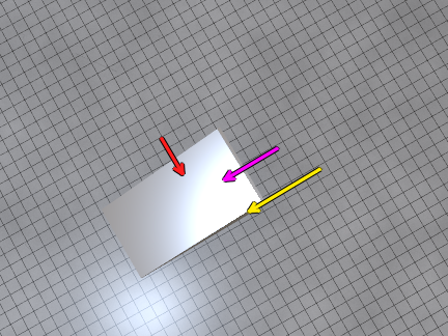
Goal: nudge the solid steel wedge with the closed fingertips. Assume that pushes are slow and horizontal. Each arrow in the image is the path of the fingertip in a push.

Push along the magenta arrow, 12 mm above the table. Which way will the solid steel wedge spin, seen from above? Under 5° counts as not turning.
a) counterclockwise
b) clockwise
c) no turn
c
